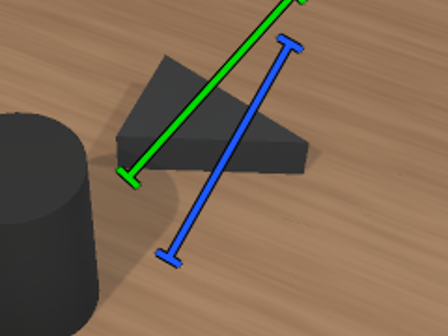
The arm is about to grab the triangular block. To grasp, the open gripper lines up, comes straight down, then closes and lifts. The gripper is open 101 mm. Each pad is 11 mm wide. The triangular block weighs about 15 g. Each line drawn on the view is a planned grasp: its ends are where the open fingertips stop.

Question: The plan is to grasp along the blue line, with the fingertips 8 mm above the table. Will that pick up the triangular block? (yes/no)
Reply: yes
